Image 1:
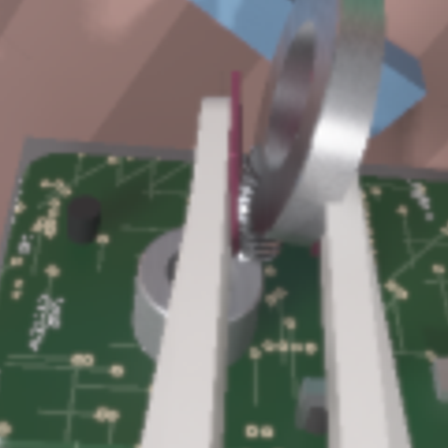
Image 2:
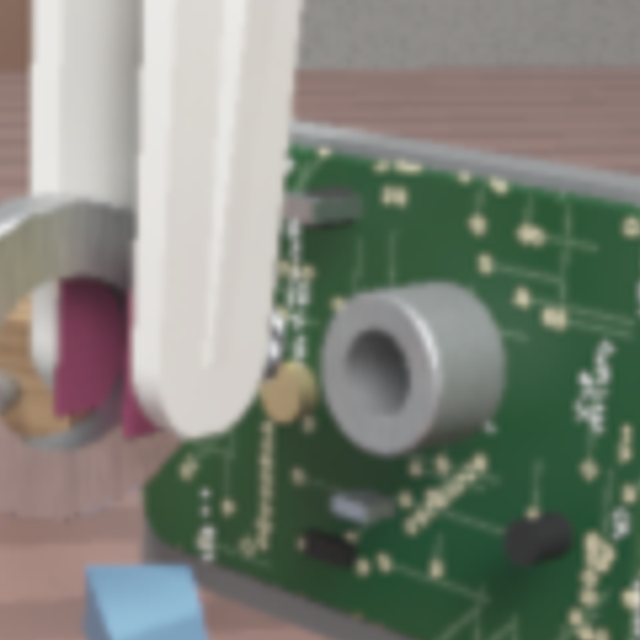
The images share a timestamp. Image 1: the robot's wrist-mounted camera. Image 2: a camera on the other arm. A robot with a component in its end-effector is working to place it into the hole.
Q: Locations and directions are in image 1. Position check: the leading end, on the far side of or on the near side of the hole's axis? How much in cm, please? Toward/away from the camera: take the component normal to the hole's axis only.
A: near side, 0.41 cm

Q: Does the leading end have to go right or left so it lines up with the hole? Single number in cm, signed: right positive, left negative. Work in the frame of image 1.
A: -0.61

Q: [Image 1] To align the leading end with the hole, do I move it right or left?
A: left

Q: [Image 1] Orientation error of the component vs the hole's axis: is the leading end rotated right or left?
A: left

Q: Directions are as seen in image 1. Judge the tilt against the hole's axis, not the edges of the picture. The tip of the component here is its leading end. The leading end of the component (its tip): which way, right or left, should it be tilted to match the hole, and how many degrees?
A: Right, 10.0°
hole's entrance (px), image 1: (201, 272)
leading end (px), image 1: (248, 238)
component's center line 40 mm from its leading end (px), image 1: (345, 25)
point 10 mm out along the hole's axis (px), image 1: (208, 227)
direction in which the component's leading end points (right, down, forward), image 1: [-0.31, 0.79, 0.53]
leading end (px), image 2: (264, 340)
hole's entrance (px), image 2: (376, 374)
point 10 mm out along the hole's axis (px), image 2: (315, 385)
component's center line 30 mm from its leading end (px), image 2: (36, 360)
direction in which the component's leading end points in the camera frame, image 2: [0.89, -0.11, 0.45]
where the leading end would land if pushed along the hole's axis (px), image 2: (346, 326)
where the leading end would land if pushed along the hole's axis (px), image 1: (237, 299)
